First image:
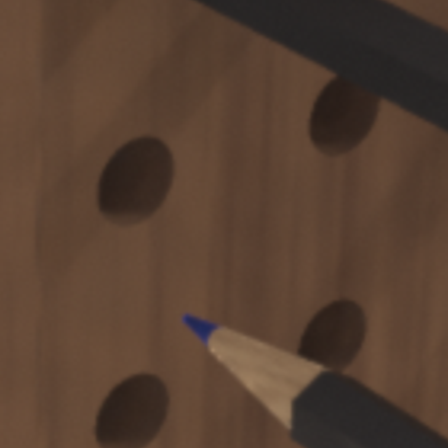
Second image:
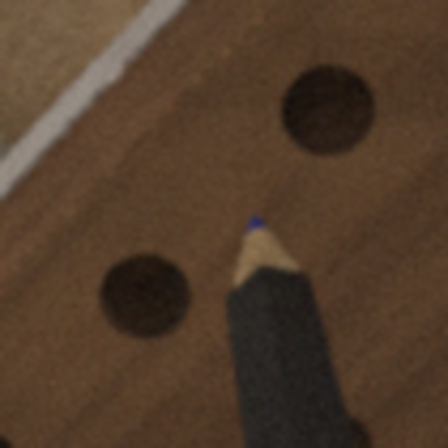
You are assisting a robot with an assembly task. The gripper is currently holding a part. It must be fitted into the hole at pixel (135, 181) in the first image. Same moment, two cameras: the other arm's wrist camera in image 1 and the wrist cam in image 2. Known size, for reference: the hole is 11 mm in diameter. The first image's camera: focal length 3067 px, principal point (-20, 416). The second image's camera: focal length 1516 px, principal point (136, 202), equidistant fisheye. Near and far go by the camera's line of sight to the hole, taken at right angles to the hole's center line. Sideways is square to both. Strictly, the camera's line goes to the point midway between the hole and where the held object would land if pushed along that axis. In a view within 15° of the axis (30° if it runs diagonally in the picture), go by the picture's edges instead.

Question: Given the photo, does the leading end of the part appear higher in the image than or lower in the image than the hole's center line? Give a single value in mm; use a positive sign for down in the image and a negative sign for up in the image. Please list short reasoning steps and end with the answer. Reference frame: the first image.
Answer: Leading end at (185, 317), hole at (135, 181)
Gap along the axis ≈ 9.1 mm
Pushed straight in, it lands at (136, 286)
Its miss has a component of 88.2 px down in the image
Scale that way ≈ 8.8 px/mm
Offset = 88.2 / 8.8 = 10.0 mm
Answer: 10.0
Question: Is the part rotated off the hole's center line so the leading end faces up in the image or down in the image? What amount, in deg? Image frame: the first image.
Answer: Up, 1°
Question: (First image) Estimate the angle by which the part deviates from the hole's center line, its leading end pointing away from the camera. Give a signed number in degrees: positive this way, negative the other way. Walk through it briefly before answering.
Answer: If it were straight, the part would be seen about 47° from end-on
It's seen about 49° from end-on
Its tail end leans 49 - 47 = 2° away from the camera, so its leading end points toward the camera
Answer: -2
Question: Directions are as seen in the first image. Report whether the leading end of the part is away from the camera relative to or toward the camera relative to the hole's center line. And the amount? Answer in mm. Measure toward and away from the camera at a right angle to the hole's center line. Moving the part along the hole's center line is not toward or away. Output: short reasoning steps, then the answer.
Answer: The first image: leading end at (185, 317), hole at (135, 181)
The second image: leading end at (255, 221), hole at (328, 111)
Let g be the gap along the axis, d the offset away from the first image's camera, and s the offset downward in the first image
s ≈ 10.0 mm
In the first image it looks 12.7 mm out along the axis: 0.7 g + 0.71 d - 0.01 s = 12.7
In the second image it looks 7.1 mm out along the axis: 0.28 g + 0.89 d - 0.35 s = 7.1
Solving: g = 9.1 mm, d = 9.0 mm
Answer: Away, 9.0 mm
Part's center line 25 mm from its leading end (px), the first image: (332, 415)
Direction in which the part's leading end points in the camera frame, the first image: [-0.59, -0.44, 0.68]
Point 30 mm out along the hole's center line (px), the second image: (369, 189)
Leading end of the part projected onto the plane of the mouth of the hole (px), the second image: (248, 196)
